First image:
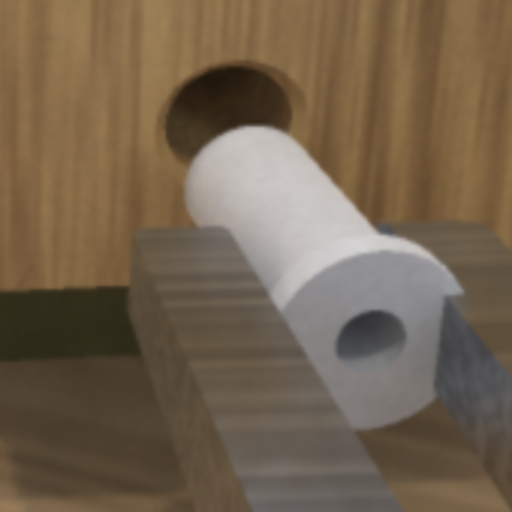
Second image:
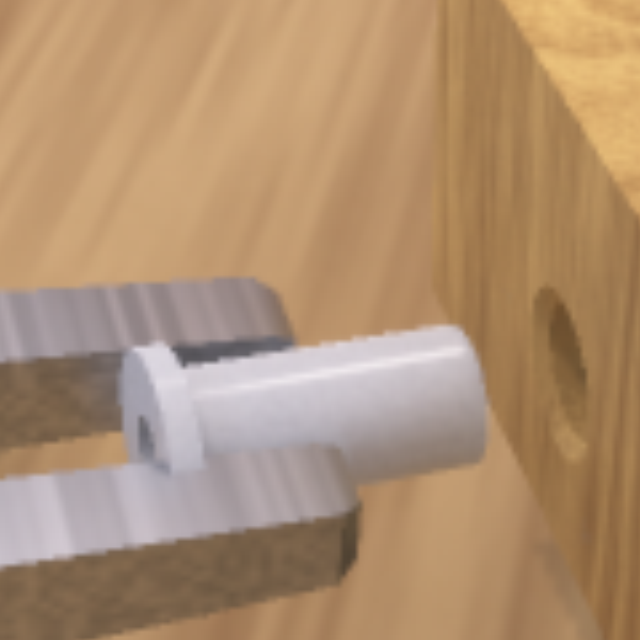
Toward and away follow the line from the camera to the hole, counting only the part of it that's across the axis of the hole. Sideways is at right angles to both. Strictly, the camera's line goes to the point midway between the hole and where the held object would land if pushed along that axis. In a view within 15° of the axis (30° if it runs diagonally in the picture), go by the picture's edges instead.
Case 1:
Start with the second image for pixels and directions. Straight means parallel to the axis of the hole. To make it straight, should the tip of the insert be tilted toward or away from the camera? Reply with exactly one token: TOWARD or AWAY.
TOWARD

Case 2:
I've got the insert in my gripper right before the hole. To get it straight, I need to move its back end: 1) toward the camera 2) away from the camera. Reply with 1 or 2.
2

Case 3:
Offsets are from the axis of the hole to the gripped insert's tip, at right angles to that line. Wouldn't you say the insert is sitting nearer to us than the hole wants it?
No
